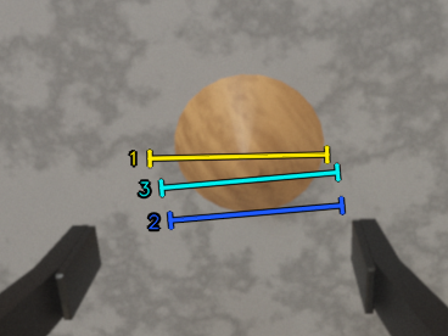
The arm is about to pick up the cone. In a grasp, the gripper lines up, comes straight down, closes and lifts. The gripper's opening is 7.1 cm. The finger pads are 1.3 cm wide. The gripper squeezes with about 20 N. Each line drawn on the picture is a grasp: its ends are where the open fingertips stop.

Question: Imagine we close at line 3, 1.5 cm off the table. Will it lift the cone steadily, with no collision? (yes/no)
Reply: no
